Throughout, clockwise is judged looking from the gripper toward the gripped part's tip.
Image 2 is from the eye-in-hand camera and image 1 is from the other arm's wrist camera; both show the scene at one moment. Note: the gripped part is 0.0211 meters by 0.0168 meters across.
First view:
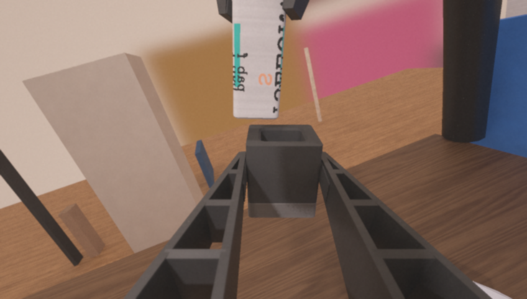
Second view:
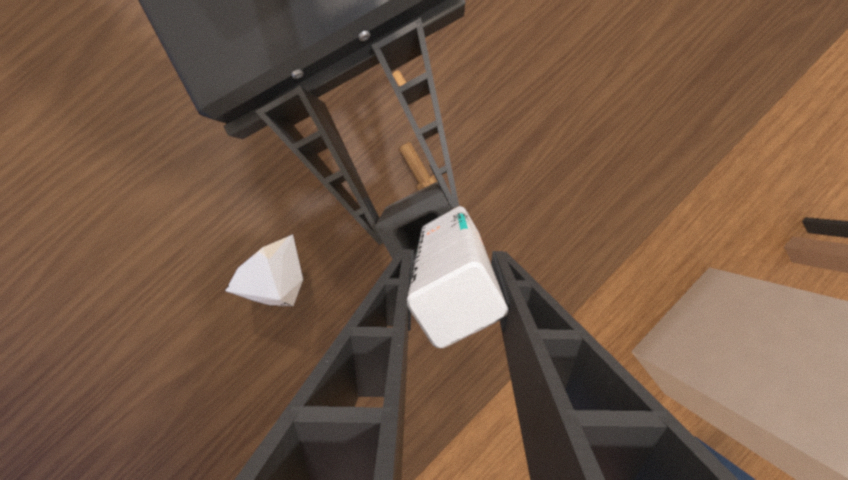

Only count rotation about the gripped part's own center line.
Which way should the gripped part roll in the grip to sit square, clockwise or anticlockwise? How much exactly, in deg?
32° clockwise

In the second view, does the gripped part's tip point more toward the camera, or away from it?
Away

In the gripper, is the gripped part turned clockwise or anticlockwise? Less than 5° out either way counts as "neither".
Anticlockwise
